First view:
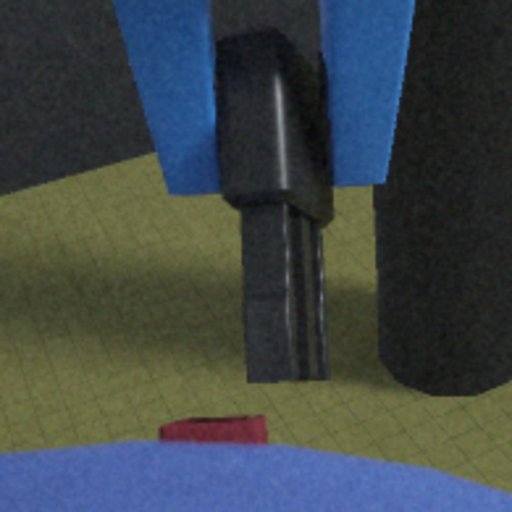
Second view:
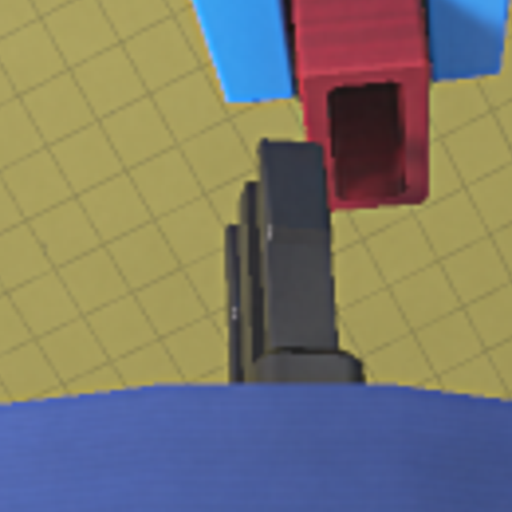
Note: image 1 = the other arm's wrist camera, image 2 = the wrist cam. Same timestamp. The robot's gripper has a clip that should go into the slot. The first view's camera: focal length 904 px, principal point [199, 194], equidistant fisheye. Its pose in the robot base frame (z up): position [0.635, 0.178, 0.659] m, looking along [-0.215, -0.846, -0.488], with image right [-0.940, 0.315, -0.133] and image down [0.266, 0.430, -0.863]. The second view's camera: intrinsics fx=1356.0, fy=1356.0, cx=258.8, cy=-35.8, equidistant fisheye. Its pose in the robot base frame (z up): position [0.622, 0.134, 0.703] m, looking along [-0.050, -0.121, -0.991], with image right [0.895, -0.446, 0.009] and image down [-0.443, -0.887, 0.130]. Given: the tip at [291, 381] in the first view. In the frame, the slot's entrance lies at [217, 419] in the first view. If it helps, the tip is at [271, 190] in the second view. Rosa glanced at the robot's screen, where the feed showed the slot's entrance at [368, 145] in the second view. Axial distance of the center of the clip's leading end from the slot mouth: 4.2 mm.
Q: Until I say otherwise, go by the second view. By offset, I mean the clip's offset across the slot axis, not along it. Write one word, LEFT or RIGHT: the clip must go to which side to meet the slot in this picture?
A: RIGHT

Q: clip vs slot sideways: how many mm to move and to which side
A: 9.0 mm, right

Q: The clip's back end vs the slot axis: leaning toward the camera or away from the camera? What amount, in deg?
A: 0°

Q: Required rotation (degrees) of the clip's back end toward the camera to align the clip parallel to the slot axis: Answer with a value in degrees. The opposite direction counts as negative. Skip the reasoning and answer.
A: 0

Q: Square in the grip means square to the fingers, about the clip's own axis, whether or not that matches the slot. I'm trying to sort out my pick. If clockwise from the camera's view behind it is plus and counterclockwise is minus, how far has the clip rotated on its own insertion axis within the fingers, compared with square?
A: 17°

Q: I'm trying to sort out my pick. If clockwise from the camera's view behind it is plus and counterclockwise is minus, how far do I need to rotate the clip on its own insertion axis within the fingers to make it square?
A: -17°

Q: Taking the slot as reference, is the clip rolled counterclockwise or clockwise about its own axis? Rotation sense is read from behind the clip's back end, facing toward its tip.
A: clockwise
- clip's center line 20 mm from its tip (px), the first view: [283, 217]
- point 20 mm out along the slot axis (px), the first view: [211, 256]
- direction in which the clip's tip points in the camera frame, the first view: [0.04, 0.98, -0.22]
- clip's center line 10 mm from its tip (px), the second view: [276, 289]
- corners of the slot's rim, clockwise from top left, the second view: [324, 87], [405, 79], [406, 196], [336, 202]
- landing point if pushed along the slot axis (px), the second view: [269, 151]
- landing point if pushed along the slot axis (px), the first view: [293, 416]

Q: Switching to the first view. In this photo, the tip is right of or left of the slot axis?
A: right

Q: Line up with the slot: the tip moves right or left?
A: left
